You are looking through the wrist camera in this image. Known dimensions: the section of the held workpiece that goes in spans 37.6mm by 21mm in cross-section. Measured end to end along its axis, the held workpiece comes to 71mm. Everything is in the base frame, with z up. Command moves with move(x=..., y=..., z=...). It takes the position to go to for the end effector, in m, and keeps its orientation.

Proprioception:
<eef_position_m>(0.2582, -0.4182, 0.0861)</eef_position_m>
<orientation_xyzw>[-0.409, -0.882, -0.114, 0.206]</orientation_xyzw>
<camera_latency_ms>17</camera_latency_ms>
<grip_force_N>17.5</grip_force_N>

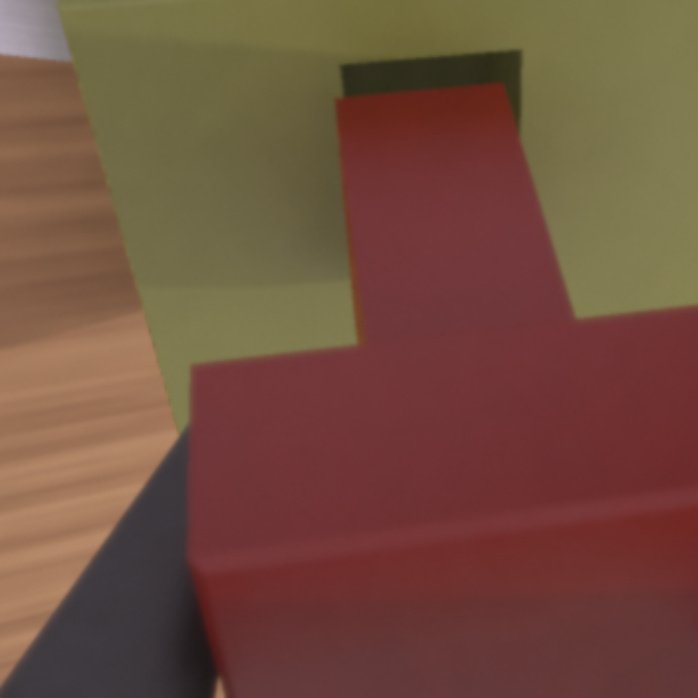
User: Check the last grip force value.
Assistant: 17.5 N
